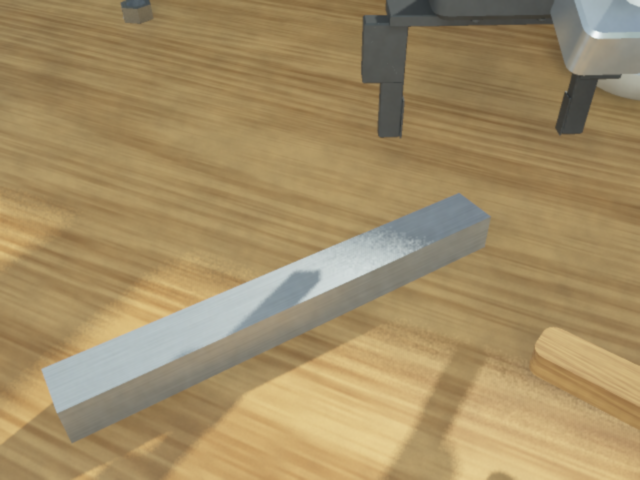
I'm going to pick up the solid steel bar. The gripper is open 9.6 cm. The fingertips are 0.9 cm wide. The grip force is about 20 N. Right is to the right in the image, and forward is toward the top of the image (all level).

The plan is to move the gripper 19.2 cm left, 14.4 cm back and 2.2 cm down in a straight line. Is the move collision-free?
Yes
